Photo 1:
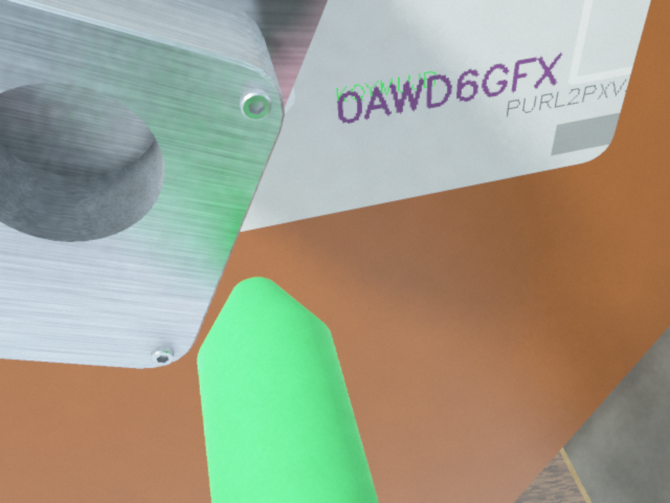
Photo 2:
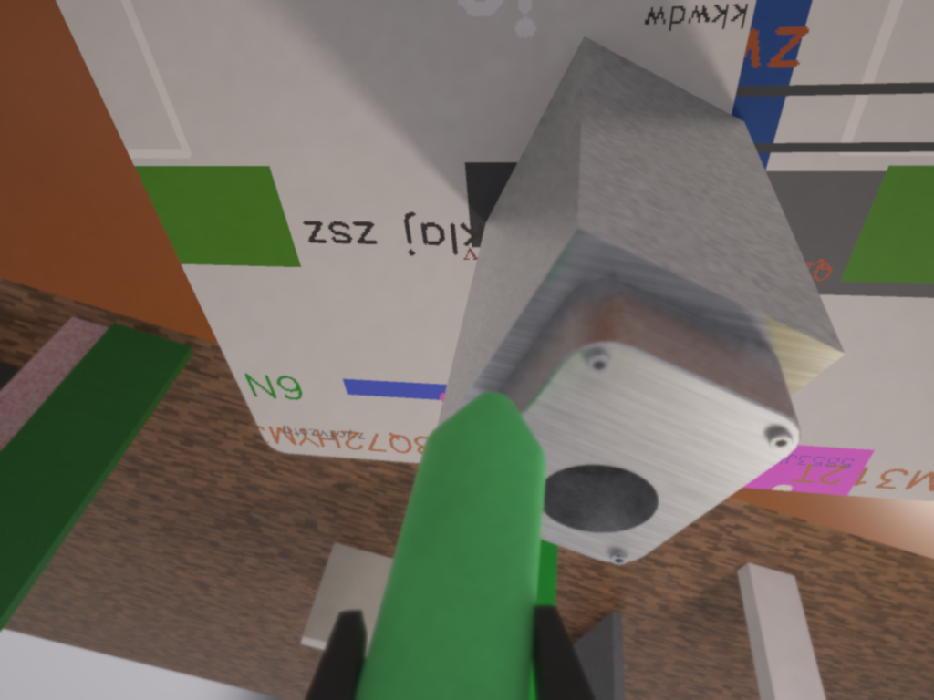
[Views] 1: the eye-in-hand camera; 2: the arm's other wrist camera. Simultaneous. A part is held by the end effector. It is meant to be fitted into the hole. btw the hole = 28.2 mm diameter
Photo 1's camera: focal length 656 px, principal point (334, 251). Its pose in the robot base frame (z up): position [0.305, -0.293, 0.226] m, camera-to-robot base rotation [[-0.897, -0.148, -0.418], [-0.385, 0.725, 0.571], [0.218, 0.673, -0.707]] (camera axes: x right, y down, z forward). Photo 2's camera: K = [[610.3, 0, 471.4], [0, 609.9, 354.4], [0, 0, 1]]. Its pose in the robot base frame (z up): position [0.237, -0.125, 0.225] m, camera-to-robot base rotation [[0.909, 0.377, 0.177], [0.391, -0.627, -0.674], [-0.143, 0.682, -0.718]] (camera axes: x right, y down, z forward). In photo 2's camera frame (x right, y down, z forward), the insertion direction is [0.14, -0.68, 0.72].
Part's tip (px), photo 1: (254, 292)
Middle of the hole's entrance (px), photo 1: (65, 170)
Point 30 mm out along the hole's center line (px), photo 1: (46, 323)
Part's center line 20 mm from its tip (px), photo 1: (272, 384)
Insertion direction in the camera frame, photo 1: [-0.22, -0.67, 0.71]
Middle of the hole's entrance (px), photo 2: (596, 500)
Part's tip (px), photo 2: (493, 406)
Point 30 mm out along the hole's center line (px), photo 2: (597, 628)
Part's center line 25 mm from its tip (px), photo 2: (475, 509)
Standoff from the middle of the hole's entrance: 1 mm
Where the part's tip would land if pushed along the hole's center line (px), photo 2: (494, 401)
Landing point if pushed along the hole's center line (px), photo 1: (253, 287)
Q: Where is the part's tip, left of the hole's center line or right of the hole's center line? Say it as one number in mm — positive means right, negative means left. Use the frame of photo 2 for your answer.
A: -24
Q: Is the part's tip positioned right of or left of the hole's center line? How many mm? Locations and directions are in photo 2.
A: 24 mm left
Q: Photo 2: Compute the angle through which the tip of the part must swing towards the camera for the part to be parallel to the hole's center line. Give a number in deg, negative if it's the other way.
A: 2.5
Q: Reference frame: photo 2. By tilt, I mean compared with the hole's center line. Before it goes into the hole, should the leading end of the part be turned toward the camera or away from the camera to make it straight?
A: toward
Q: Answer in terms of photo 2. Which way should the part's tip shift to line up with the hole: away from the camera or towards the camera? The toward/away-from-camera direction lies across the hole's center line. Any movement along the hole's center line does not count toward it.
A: Away
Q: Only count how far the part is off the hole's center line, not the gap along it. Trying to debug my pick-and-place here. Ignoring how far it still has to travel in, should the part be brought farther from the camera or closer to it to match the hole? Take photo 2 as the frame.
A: Farther
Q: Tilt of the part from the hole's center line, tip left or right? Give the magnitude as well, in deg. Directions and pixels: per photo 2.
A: 0.3 degrees right
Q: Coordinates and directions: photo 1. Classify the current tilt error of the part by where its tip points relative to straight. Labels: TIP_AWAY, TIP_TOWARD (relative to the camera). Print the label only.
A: TIP_TOWARD
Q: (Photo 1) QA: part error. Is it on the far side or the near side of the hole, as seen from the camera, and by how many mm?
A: Far side, 28 mm
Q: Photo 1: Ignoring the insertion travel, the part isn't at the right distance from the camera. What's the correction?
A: Bring it closer to the camera.
